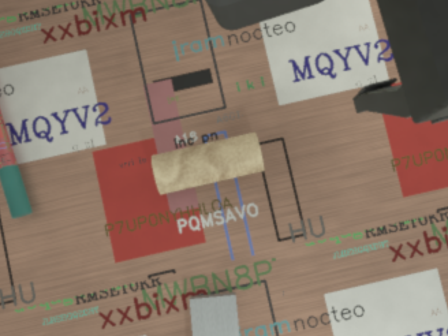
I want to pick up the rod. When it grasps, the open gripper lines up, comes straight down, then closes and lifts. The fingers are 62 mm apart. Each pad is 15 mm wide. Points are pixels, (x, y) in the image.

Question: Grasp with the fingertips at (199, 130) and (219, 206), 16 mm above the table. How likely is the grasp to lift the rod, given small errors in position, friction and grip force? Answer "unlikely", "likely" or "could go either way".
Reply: likely
